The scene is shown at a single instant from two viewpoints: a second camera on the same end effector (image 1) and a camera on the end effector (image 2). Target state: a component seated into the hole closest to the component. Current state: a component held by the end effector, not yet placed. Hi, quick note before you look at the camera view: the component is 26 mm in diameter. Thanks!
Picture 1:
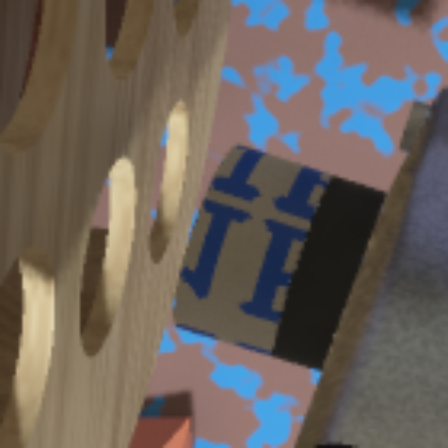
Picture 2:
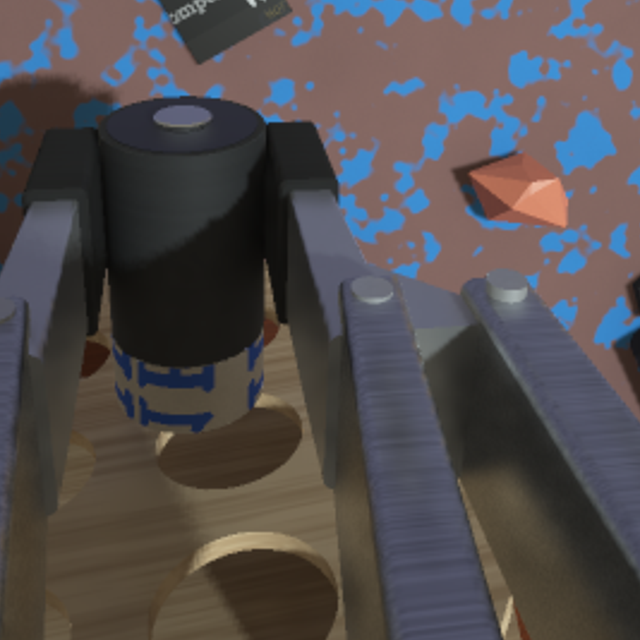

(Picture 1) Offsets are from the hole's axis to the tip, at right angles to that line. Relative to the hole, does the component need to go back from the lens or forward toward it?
Back from the lens, 1.5 mm.

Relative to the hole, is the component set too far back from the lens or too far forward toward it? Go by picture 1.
Too far forward toward the lens, 1.5 mm.

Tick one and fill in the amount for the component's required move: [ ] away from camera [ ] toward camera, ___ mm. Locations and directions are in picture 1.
Away from camera, 1.5 mm

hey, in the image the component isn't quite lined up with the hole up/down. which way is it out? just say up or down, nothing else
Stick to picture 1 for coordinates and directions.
up

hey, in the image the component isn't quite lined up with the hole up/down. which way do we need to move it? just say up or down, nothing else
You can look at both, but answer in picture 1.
down

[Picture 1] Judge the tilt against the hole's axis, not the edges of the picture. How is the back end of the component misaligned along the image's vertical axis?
Tilted down

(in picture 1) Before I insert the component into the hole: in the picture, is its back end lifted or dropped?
Dropped

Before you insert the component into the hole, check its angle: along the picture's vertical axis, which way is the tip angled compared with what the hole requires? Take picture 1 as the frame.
Up

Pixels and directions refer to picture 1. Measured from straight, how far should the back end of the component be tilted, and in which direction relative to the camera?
2°, away from the camera

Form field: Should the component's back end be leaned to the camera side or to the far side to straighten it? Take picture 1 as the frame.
The back end should be leaned 2° to the far side.

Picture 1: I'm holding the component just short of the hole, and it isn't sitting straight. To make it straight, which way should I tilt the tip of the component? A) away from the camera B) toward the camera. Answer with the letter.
B
